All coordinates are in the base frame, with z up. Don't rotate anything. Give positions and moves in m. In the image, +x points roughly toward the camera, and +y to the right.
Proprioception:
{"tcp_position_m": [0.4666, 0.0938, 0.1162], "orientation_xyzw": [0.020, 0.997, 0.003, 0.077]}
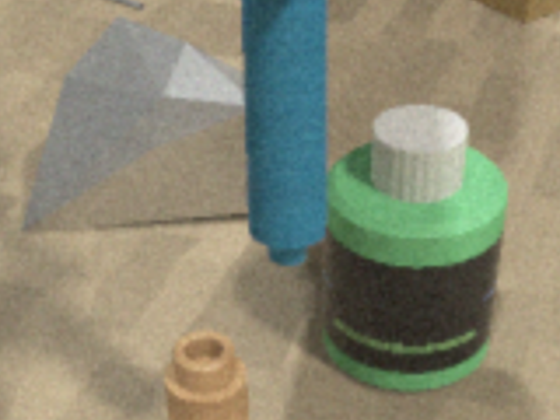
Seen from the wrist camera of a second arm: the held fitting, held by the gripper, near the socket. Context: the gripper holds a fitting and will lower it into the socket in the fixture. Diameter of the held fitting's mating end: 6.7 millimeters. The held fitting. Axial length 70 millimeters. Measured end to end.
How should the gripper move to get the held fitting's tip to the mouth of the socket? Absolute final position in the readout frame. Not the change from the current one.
[0.4732, 0.0787, 0.1009]
